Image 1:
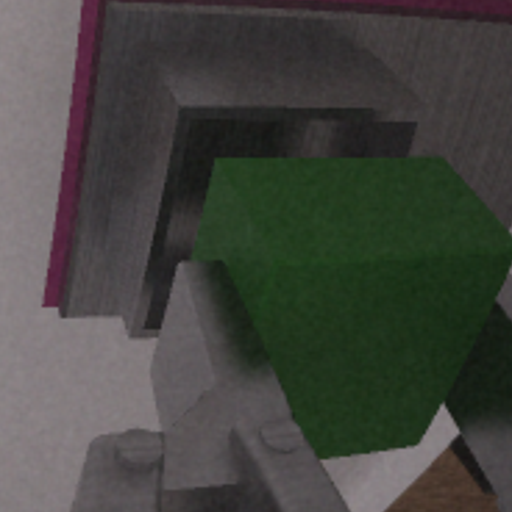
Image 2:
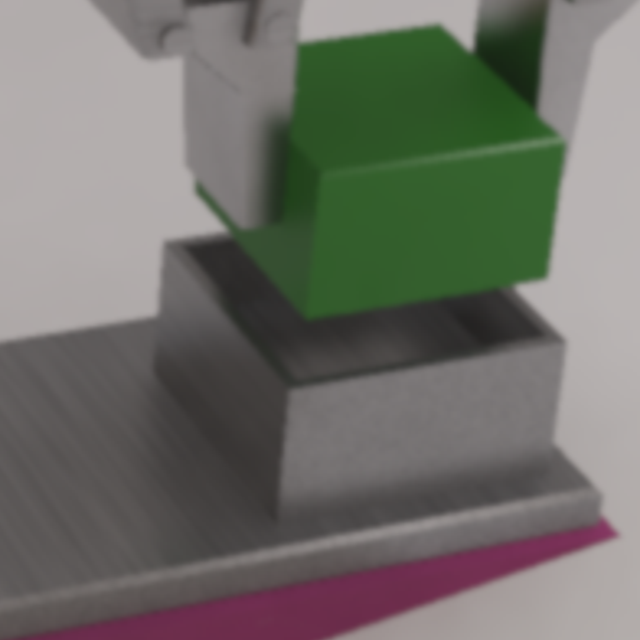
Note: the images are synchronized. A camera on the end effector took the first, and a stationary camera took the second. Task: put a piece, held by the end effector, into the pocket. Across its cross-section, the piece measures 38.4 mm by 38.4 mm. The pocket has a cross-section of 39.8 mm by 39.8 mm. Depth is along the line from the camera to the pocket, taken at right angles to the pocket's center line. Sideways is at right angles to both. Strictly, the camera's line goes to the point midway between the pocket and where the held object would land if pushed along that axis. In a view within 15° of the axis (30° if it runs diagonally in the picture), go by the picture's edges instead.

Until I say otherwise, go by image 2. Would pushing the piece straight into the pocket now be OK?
Yes. It's lined up and straight, so guide it straight in.
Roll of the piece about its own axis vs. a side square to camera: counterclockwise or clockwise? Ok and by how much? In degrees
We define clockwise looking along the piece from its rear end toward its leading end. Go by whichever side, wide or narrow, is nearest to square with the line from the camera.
counterclockwise, 29°
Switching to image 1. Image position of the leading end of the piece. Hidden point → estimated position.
[301, 263]
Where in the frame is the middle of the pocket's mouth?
[281, 230]
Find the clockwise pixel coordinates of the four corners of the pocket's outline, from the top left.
[191, 119], [418, 121], [348, 317], [143, 329]
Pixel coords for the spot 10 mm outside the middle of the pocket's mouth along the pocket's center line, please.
[305, 269]
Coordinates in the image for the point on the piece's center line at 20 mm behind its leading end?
[352, 354]
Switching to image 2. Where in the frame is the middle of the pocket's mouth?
[362, 290]
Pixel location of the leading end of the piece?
[368, 238]
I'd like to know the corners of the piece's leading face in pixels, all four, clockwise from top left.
[198, 196], [424, 162], [542, 281], [307, 319]
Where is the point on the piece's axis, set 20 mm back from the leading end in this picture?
[381, 115]
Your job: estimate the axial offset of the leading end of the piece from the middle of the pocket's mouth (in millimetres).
9 mm
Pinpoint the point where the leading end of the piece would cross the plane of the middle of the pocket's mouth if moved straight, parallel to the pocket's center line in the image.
[362, 290]
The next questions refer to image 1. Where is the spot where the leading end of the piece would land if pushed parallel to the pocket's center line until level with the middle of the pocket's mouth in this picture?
[281, 230]
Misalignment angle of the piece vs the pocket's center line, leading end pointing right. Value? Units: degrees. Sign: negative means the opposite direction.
0
